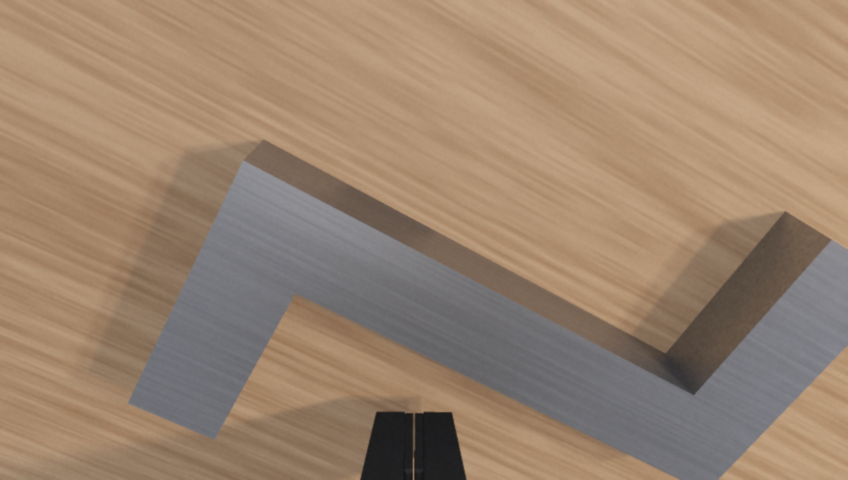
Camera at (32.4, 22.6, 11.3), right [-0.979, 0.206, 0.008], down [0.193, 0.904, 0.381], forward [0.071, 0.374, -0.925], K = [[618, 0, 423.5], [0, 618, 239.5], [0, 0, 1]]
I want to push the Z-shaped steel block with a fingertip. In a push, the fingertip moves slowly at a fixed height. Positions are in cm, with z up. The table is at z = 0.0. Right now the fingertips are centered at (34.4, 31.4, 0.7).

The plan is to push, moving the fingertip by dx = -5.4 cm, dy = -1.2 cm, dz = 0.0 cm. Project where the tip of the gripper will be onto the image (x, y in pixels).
(661, 347)

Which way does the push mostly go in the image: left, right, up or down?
right

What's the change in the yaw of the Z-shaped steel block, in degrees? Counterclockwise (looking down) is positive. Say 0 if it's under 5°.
20
